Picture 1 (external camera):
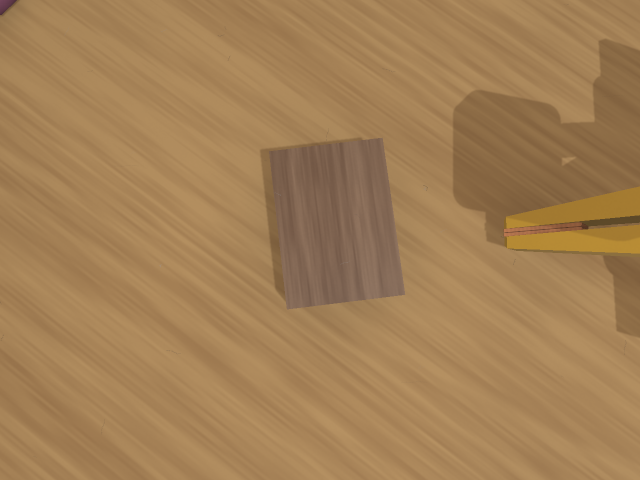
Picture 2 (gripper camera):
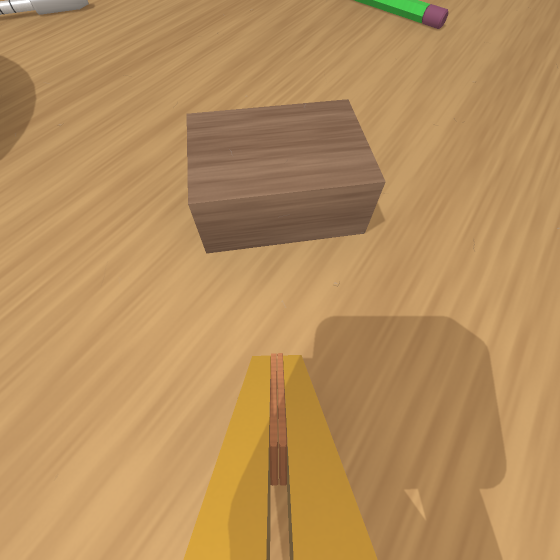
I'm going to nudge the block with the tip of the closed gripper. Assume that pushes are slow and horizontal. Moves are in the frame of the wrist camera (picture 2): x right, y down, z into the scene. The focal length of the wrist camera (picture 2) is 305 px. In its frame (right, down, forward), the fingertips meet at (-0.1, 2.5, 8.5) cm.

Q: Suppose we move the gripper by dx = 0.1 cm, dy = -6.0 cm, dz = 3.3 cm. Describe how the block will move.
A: It slides along with almost no turn.
